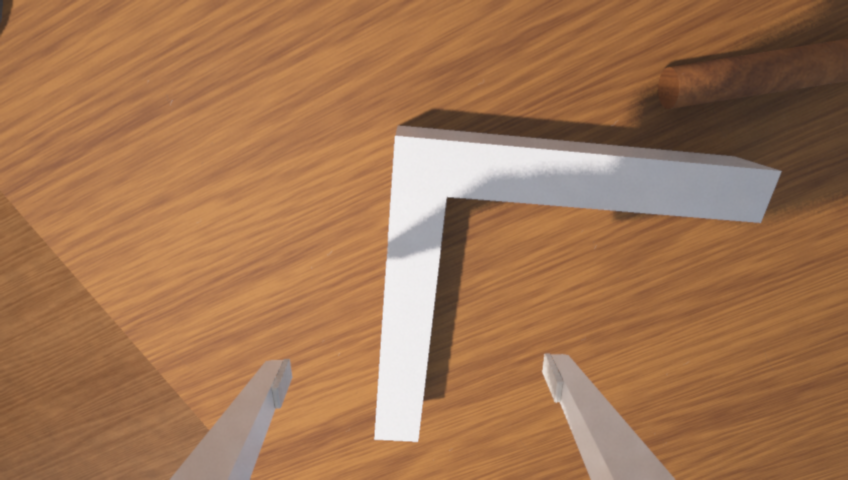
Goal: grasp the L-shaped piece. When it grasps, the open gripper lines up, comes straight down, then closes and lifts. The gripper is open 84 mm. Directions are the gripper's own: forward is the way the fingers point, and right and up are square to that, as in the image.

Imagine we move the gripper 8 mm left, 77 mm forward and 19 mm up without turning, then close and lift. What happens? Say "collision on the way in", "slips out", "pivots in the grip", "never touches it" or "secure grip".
secure grip
